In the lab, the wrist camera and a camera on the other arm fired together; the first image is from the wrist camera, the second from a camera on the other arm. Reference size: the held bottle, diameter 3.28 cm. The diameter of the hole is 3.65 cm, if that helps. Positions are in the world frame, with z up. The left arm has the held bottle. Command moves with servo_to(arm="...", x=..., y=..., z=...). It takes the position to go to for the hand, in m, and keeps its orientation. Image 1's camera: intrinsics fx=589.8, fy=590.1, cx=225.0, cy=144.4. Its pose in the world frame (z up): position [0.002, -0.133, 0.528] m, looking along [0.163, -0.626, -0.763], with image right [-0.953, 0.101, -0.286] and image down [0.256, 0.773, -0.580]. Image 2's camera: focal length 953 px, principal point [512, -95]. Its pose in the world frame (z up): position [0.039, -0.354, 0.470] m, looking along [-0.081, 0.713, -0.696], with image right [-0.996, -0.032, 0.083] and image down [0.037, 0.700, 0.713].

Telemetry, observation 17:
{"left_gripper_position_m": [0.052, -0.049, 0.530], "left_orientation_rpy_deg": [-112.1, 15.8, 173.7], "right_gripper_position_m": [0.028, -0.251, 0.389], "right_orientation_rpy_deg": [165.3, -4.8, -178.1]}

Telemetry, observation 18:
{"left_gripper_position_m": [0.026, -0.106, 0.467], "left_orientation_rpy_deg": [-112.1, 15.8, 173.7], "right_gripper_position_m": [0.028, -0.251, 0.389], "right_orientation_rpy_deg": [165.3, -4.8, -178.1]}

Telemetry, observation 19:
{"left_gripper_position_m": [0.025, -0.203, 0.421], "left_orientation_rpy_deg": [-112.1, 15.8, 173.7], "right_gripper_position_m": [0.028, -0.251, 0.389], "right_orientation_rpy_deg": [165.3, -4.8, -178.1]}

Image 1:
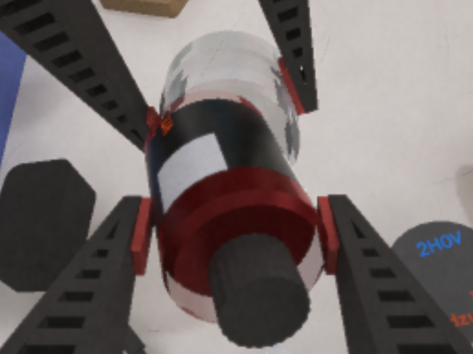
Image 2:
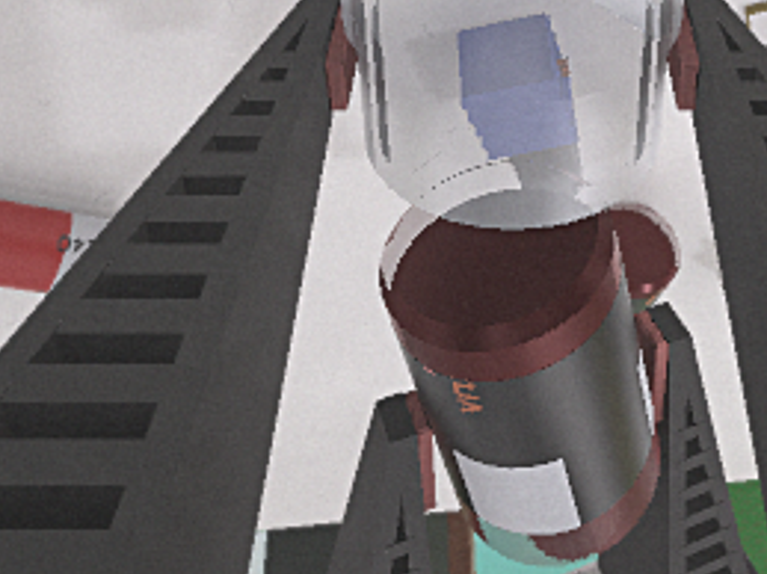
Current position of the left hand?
[0.025, -0.203, 0.421]
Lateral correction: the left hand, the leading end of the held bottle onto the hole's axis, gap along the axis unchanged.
servo_to(arm="left", x=0.022, y=-0.200, z=0.413)
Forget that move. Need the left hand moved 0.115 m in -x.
servo_to(arm="left", x=-0.090, y=-0.203, z=0.421)
